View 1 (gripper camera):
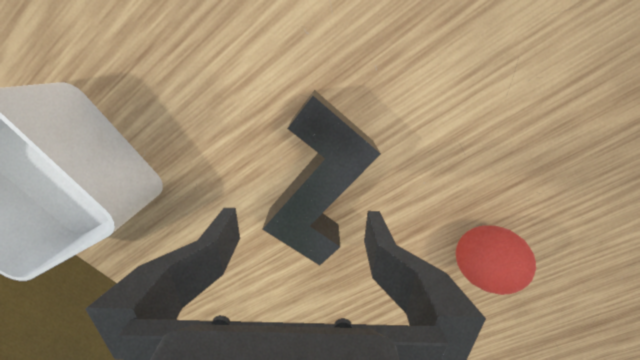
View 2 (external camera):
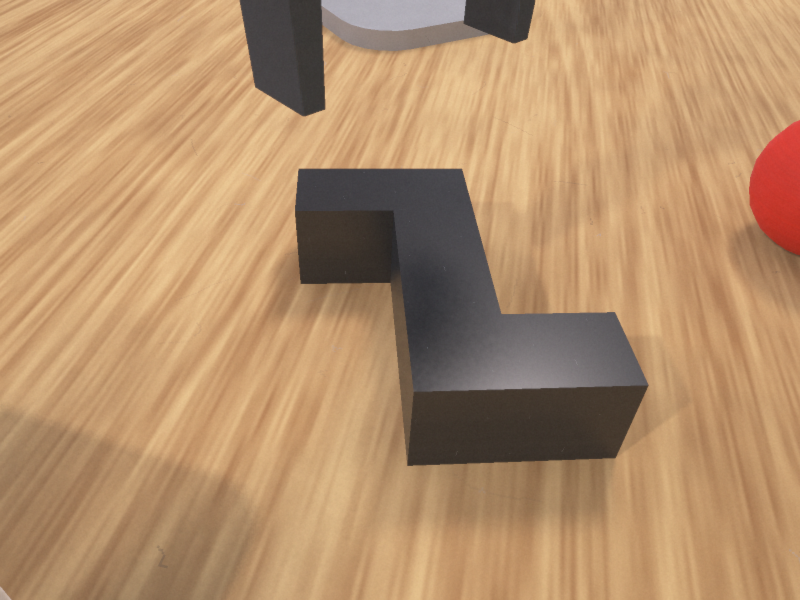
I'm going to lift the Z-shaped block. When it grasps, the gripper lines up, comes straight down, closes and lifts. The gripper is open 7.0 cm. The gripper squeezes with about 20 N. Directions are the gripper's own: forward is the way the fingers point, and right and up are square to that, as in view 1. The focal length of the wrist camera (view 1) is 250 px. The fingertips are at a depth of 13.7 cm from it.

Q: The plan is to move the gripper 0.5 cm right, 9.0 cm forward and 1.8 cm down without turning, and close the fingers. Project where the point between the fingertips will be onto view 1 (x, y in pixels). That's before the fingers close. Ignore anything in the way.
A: (315, 182)

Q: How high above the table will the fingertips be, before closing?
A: 0.8 cm

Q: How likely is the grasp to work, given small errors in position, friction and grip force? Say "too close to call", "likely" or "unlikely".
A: likely
